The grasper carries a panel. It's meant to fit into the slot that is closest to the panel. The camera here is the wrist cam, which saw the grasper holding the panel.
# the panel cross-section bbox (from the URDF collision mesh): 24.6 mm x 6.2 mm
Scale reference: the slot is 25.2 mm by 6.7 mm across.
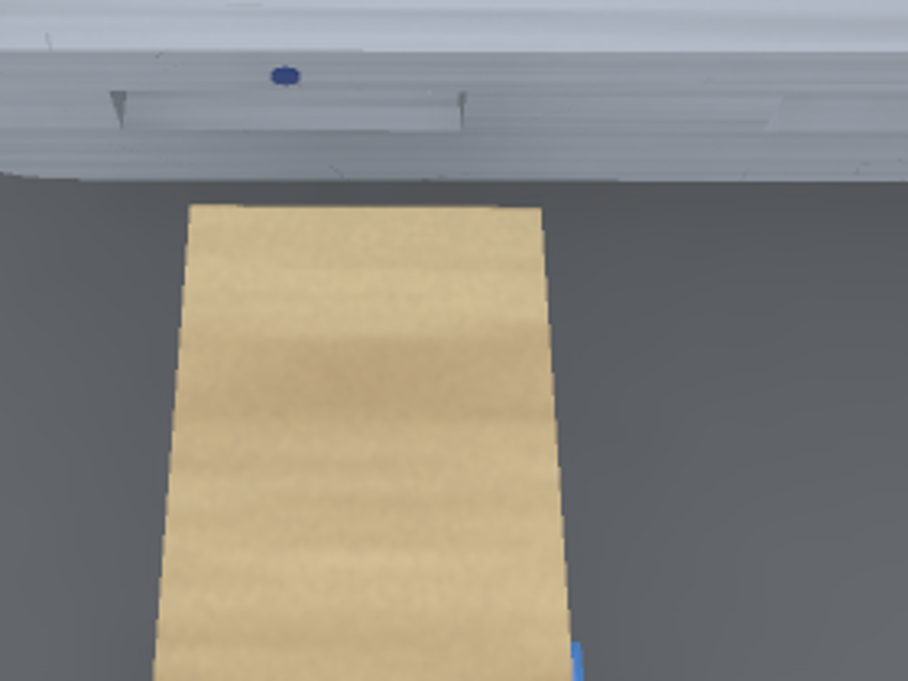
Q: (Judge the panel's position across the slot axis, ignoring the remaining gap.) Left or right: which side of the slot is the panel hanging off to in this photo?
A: right

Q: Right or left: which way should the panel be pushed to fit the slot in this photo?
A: It should be pushed to the left.

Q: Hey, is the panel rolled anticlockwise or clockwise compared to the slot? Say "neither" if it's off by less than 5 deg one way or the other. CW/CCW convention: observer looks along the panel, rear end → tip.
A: neither

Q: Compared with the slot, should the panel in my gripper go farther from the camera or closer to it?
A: It should go closer to the camera.

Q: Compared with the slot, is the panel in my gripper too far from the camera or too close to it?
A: It's too far from the camera.

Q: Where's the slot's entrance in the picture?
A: (289, 111)

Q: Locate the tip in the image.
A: (365, 220)

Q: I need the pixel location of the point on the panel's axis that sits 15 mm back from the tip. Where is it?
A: (364, 438)

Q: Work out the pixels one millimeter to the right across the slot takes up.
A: 13.8

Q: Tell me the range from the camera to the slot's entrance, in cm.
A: 10.0 cm

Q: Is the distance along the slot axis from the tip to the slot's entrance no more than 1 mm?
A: no

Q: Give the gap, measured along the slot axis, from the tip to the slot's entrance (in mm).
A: 7

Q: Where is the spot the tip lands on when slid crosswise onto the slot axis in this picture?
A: (286, 200)

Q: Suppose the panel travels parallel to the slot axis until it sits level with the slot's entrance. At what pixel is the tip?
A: (365, 133)
